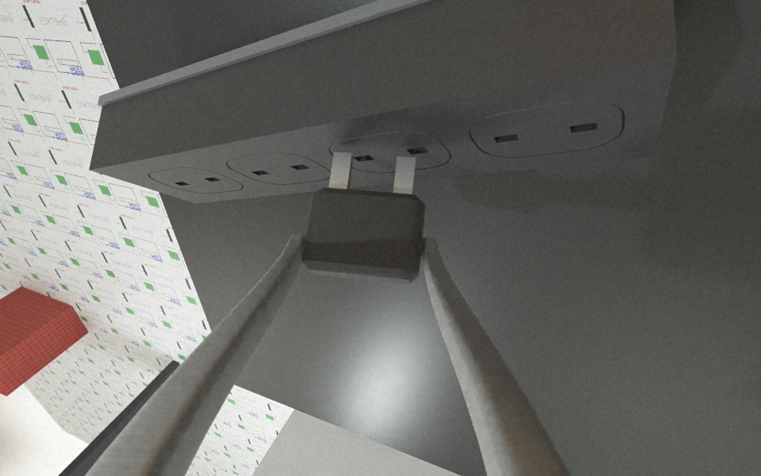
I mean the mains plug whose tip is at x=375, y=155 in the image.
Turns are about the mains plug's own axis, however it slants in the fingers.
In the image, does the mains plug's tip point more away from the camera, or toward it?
Away
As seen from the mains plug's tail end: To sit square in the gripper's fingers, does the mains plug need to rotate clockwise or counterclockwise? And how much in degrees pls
Clockwise, 5.1°
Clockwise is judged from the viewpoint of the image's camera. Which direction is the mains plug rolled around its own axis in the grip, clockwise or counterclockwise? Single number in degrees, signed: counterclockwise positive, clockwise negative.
5.1
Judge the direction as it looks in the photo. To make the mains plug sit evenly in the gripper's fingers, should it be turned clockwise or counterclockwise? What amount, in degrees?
Clockwise, 5.1°
